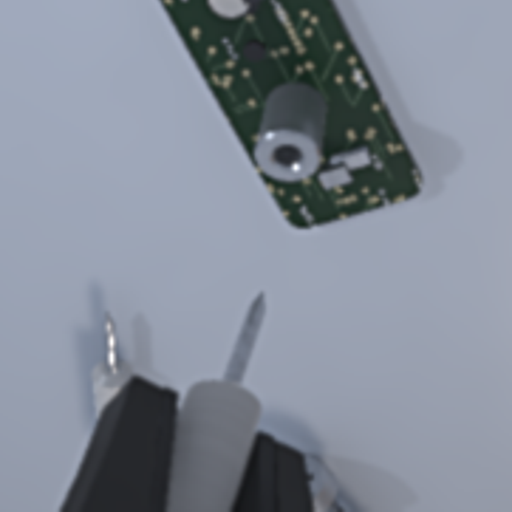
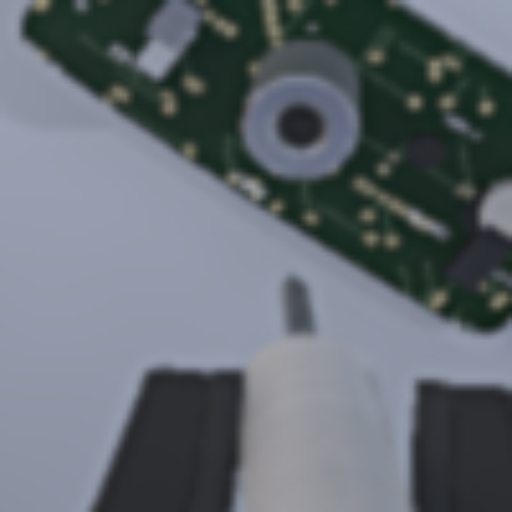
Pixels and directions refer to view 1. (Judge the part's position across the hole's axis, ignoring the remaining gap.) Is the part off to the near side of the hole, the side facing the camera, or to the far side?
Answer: near
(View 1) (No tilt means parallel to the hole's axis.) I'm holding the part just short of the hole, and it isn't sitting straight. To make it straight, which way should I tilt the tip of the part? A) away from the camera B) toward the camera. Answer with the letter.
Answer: B
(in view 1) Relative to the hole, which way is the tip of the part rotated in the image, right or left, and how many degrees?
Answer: Right, 5 degrees
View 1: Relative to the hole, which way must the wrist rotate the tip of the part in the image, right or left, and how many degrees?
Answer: Left, 5 degrees
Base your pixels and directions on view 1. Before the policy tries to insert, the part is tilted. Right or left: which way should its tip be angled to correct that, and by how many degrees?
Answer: Left, 5 degrees
